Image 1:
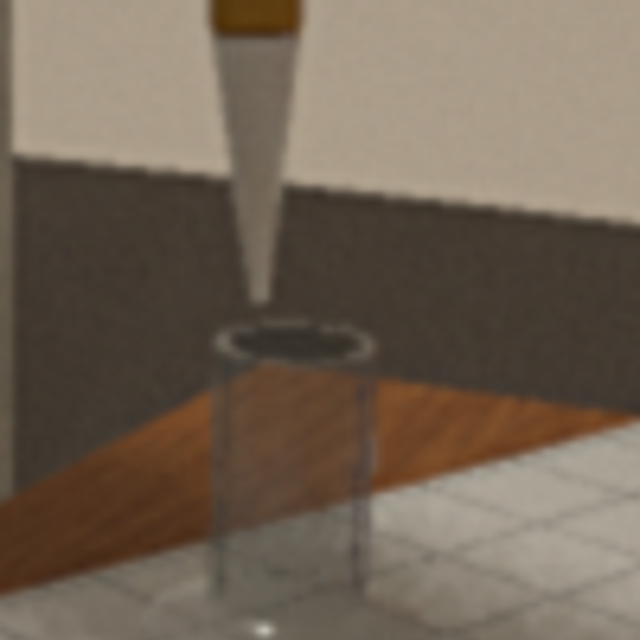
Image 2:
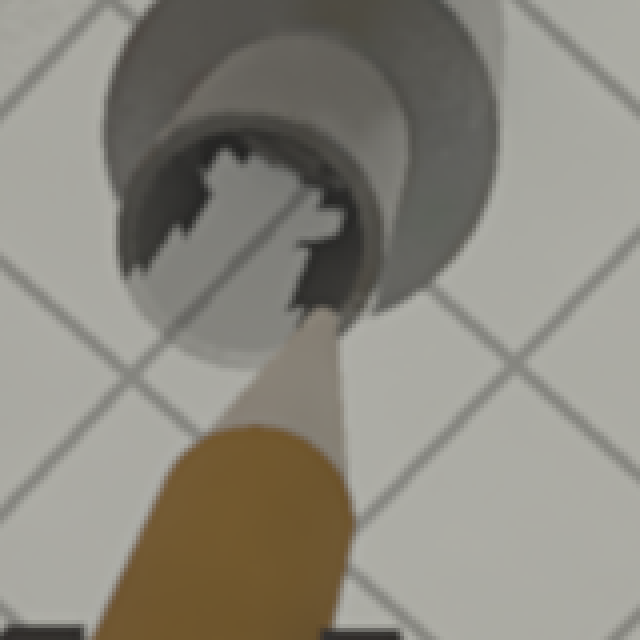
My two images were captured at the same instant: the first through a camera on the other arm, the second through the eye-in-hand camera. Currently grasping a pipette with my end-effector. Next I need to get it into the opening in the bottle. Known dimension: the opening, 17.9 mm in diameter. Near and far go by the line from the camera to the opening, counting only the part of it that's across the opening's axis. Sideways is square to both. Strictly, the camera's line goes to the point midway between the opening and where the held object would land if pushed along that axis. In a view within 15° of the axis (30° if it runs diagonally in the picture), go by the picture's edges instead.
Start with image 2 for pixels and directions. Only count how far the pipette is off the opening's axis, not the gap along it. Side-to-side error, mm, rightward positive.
8 mm
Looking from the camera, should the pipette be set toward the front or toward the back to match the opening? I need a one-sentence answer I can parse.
It should be set toward the front.
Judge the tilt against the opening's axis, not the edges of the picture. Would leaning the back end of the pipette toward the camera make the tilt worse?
No
